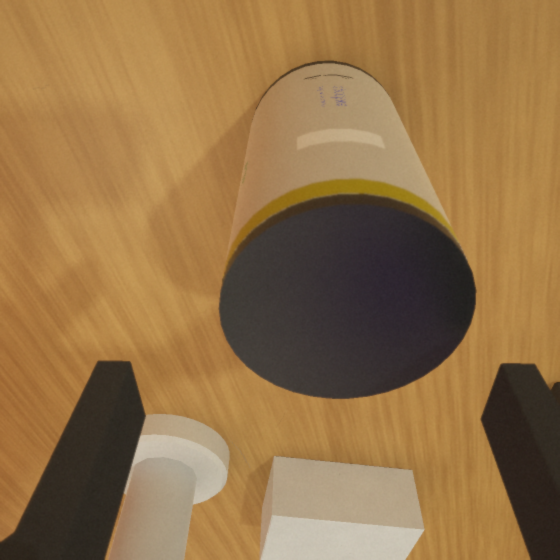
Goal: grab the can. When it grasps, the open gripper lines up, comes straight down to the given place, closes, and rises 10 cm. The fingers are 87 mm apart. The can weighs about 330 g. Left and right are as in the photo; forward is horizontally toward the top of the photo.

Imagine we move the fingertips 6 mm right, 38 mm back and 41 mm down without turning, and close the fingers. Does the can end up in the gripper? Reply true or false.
false

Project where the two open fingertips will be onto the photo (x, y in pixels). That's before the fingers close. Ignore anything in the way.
[201, 371] and [444, 372]

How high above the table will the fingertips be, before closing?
97 mm

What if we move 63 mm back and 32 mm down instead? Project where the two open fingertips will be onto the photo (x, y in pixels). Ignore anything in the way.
[188, 434] and [420, 436]

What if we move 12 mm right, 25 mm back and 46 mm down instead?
[215, 336] and [463, 337]

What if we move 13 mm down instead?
[150, 352] and [474, 354]

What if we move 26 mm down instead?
[160, 320] and [461, 322]

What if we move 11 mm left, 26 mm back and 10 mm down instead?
[125, 420] and [419, 423]

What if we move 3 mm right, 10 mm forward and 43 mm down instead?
[178, 259] and [464, 259]
